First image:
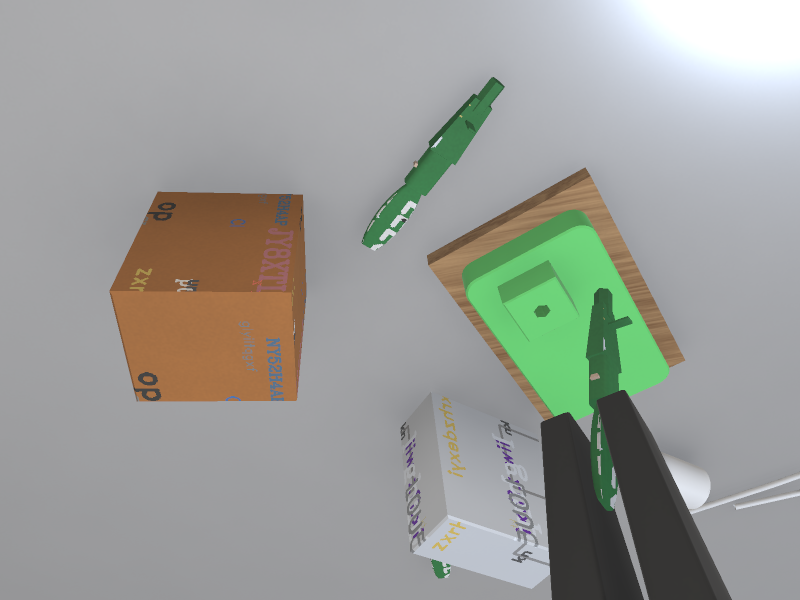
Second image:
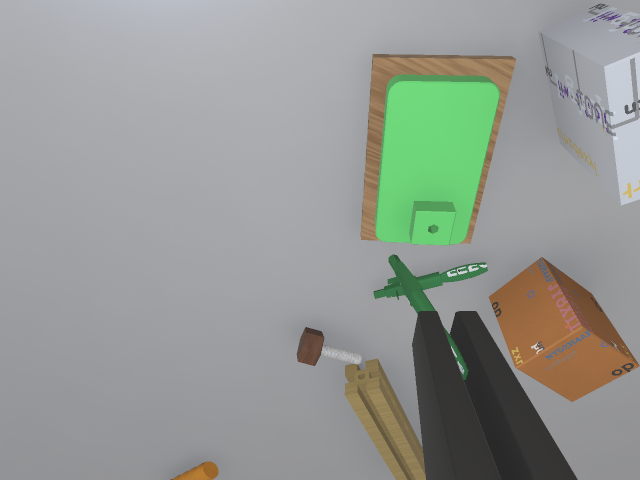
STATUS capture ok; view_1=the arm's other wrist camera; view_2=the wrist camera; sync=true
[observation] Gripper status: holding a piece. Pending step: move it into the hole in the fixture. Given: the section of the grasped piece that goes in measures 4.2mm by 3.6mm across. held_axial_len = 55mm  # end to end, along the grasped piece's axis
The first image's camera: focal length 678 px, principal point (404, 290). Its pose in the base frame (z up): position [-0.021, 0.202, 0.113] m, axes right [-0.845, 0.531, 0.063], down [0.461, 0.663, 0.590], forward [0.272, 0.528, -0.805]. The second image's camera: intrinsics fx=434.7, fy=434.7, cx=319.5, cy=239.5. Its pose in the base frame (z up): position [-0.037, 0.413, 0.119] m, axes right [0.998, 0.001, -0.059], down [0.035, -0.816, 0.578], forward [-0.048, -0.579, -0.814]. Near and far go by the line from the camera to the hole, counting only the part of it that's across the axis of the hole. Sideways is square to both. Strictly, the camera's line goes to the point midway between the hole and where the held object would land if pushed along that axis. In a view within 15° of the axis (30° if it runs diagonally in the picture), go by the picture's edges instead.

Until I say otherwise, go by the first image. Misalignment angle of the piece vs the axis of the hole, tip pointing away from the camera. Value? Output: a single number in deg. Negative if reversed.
-2

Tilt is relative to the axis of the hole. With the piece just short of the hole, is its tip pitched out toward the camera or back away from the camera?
Out toward the camera
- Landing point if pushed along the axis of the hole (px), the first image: (589, 266)
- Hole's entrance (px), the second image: (433, 229)

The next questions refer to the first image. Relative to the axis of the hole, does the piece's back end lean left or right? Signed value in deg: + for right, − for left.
-17

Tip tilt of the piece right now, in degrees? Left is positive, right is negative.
-17°
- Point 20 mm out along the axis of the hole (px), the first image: (561, 362)
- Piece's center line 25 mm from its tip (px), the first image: (603, 376)
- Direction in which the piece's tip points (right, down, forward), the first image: [0.20, -0.70, 0.69]
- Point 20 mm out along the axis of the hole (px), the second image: (441, 260)

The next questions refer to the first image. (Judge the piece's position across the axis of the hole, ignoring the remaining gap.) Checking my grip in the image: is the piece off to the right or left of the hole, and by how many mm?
Right, 15 mm

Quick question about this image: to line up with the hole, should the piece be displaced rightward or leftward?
It should be displaced leftward.
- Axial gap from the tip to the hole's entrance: 12 mm
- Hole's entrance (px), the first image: (542, 311)

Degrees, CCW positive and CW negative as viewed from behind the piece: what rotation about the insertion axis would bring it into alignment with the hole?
-7°

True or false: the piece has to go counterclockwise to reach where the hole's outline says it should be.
False.
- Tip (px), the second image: (392, 258)
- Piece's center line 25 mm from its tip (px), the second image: (420, 303)

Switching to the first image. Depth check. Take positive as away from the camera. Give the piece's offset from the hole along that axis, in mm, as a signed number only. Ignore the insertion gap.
-8

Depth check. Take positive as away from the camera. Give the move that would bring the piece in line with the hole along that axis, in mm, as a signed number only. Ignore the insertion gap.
+8
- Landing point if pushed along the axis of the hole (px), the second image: (390, 240)
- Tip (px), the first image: (603, 293)
